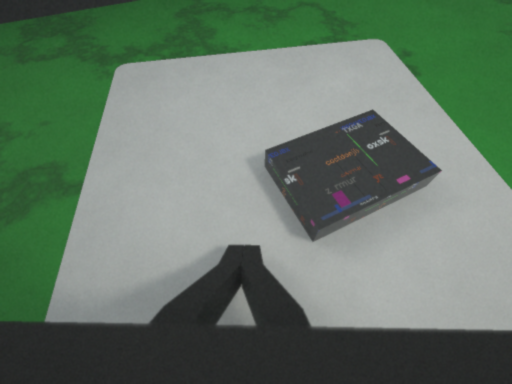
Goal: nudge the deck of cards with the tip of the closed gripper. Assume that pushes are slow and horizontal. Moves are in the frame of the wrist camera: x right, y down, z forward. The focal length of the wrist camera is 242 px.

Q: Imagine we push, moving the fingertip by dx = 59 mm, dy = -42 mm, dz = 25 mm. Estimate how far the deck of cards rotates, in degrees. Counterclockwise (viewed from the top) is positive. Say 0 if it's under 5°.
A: 0
